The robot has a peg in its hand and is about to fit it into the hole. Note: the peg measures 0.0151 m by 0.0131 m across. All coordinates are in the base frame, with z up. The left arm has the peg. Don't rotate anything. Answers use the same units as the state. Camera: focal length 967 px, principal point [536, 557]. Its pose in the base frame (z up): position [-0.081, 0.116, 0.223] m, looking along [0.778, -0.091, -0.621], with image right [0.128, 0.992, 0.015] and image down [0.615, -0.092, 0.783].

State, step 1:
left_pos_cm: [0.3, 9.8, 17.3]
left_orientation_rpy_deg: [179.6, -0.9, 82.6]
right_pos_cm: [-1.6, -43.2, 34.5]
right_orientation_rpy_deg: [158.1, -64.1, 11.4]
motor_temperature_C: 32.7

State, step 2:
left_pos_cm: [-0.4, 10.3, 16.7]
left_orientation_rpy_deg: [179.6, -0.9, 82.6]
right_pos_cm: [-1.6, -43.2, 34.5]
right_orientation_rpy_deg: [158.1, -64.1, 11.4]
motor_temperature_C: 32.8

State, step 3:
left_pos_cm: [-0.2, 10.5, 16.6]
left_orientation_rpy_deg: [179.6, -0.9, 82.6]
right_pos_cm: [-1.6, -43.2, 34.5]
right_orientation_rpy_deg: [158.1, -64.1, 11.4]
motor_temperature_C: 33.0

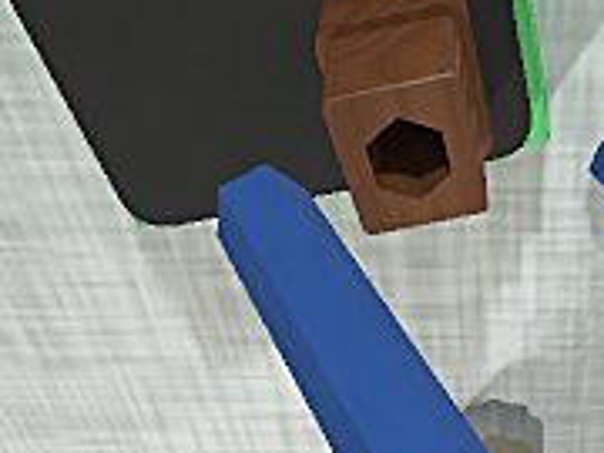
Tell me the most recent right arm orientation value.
[158.1, -64.1, 11.4]
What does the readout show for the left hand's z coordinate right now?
16.6 cm
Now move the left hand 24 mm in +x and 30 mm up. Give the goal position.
[2.2, 10.5, 19.6]
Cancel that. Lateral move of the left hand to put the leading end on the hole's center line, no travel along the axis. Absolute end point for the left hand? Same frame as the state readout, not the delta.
[0.7, 12.6, 16.4]
